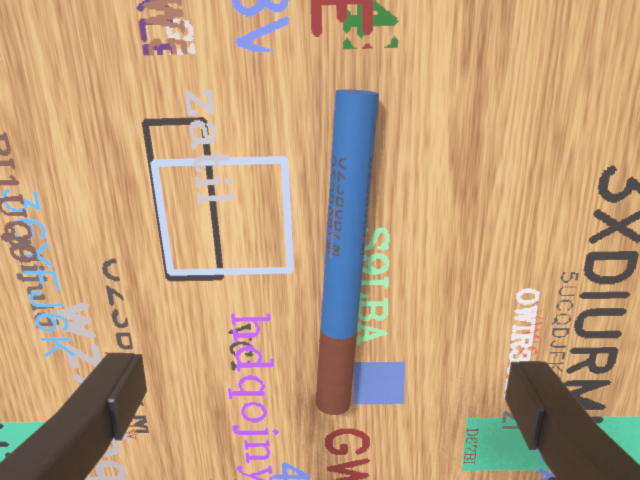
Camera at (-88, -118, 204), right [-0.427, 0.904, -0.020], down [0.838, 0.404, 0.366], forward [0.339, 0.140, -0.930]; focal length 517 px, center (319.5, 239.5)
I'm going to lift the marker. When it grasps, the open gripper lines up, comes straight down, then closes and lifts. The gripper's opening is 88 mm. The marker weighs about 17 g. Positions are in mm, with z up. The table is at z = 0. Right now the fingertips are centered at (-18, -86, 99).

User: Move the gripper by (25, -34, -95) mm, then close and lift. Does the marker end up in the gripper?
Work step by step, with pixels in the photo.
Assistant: Open fingertips: (125, 251) and (334, 254)
Their height above the table: 4 mm
Way in: a finger hits the marker at (345, 254).
Answer: No

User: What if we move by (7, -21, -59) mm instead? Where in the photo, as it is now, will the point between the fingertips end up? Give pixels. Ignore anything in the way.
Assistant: (263, 266)

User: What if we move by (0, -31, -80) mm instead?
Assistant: (254, 217)

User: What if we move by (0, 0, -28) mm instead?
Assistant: (326, 318)

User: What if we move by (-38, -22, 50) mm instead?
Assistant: (293, 330)

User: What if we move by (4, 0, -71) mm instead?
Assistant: (322, 268)

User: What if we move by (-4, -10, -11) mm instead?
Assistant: (298, 323)

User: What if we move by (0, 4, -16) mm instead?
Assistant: (337, 345)
